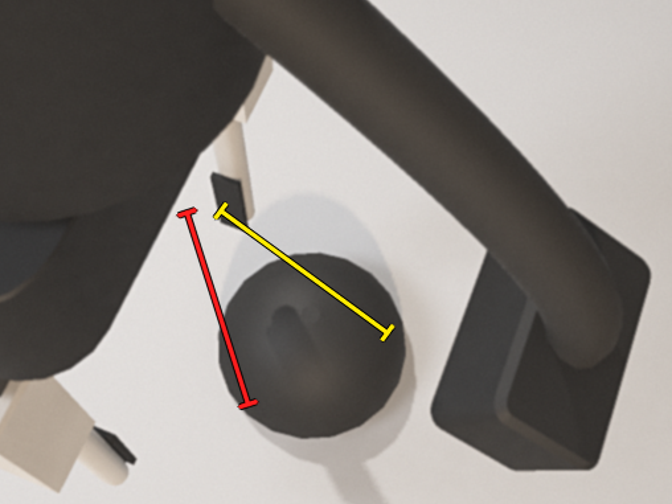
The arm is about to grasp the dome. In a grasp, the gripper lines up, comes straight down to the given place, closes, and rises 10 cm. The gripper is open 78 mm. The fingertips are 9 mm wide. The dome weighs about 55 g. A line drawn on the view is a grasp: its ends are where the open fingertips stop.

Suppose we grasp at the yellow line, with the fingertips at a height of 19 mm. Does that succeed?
No
